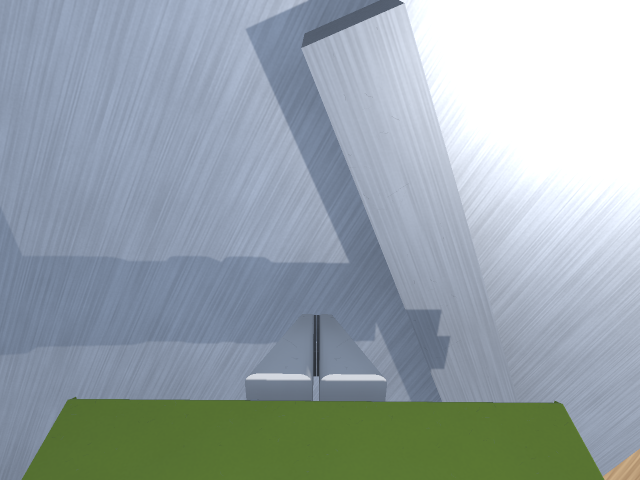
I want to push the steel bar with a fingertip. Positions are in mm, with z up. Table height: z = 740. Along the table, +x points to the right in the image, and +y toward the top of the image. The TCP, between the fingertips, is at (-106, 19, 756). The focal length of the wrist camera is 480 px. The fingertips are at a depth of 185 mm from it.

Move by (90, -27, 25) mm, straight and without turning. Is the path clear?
No

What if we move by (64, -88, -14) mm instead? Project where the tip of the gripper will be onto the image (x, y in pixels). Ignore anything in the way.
(444, 444)
